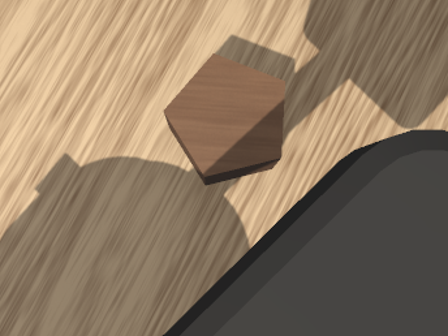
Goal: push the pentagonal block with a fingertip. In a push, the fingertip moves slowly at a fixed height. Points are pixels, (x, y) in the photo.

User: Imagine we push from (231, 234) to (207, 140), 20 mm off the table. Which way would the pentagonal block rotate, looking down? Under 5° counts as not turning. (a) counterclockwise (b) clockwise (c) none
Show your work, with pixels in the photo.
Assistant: In the photo, it goes mostly up.
The center of mass is at (228, 124).
The push's line passes left of the center of mass.
Pushing up, left of the center of mass, turns it clockwise.
Answer: b
